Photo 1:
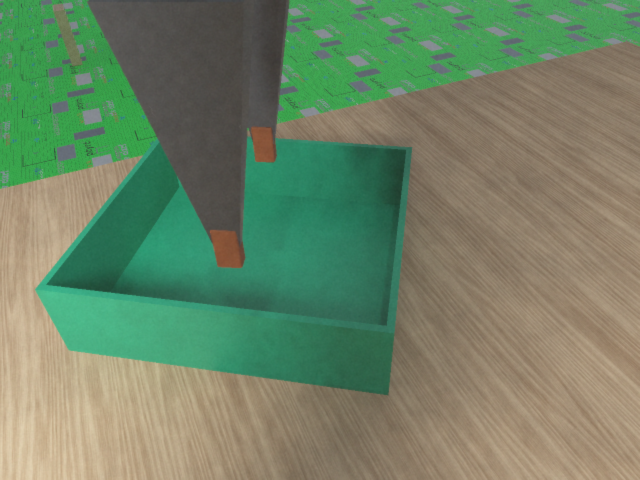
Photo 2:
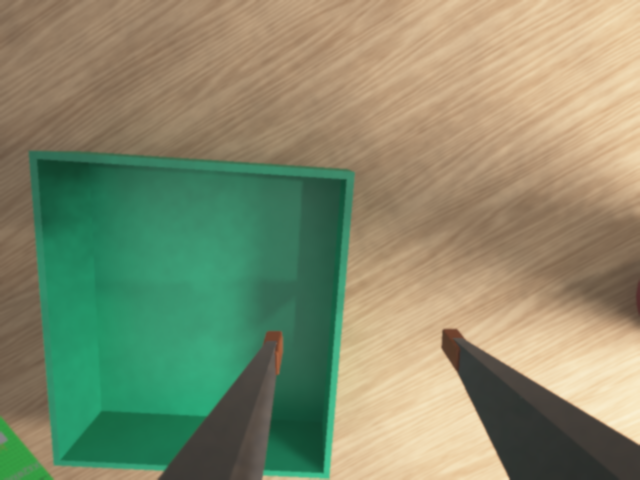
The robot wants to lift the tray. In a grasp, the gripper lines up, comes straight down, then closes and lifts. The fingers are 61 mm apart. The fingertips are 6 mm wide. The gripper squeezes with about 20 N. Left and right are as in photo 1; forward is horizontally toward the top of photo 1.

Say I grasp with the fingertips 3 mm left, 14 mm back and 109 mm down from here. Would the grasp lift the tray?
Yes.
